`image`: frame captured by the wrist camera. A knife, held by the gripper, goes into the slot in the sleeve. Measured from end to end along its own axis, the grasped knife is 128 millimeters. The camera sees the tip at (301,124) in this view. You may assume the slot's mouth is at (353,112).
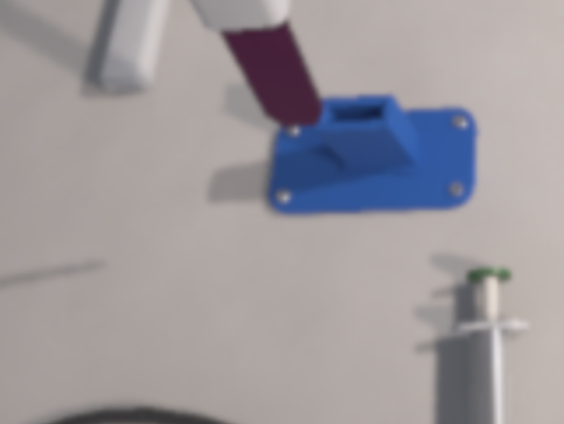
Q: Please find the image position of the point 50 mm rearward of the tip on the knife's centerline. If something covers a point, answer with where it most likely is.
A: (249,16)

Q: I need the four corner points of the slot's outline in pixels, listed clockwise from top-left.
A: (327,106), (382,103), (380,118), (325,121)

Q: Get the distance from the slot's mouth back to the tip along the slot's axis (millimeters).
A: 28.7 mm

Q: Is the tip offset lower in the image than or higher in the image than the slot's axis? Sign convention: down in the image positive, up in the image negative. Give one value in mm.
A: 15.4

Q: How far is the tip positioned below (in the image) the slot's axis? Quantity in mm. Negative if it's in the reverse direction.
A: 15.4

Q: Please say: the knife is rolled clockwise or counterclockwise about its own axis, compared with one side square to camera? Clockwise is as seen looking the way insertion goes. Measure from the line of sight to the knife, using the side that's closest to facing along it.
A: Clockwise

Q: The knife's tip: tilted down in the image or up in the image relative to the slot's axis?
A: Down

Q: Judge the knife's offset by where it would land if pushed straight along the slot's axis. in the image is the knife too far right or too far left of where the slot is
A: too far left

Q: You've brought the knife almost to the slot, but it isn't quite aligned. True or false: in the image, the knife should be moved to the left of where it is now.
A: False

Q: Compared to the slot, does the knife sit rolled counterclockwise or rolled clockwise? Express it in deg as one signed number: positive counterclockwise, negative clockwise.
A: 6.2
